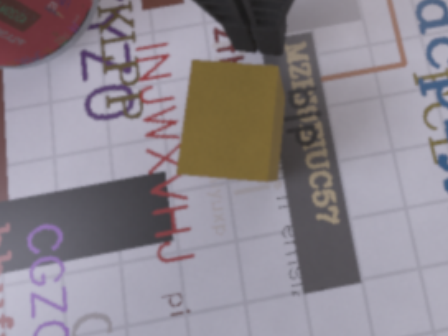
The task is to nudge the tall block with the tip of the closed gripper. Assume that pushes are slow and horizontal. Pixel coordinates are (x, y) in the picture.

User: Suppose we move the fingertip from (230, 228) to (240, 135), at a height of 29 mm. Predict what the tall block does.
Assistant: It slides along with almost no turn.

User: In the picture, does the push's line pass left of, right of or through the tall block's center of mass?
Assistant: Through it

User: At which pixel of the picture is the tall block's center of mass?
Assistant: (241, 129)

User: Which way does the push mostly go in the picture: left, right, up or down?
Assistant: up
